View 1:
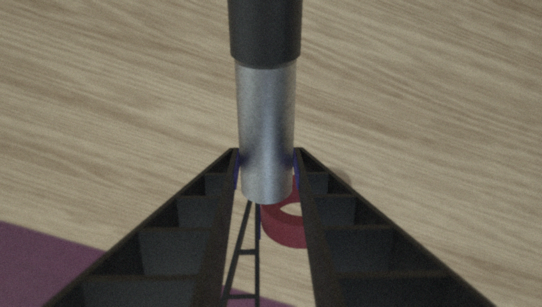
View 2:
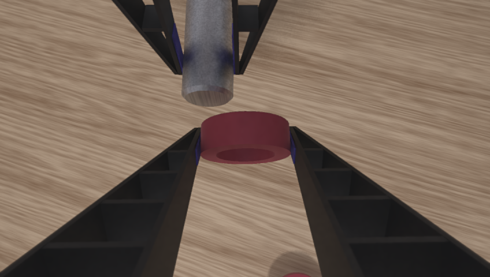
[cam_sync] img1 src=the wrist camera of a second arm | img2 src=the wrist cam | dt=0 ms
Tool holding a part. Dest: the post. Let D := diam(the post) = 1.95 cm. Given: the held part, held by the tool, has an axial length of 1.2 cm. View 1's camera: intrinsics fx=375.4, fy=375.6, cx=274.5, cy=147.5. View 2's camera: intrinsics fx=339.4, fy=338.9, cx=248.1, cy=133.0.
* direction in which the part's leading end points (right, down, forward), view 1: [-0.01, -0.86, -0.51]
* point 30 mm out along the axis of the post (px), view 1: (267, 246)
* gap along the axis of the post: 0.87 cm
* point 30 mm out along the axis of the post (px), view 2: (205, 178)
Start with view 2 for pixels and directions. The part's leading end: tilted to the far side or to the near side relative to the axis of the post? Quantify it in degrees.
far side, 0.8°
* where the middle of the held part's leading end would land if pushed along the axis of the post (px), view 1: (302, 180)
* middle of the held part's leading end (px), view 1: (301, 197)
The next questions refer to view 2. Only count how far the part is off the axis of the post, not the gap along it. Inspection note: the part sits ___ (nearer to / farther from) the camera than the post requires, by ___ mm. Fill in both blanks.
Farther from, 5.4 mm
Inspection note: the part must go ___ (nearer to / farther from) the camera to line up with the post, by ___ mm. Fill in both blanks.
Nearer to, 5.4 mm
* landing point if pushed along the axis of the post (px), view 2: (245, 104)
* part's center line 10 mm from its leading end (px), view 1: (300, 216)
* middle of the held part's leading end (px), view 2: (245, 125)
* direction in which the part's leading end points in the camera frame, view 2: [-0.02, -0.96, 0.28]
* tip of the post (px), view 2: (207, 99)
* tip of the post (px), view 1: (266, 190)
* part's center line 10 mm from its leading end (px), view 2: (245, 150)
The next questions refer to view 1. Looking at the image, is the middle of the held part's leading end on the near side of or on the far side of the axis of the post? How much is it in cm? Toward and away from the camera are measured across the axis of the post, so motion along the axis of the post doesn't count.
far side, 0.70 cm
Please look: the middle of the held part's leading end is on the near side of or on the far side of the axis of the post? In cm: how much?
far side, 0.70 cm
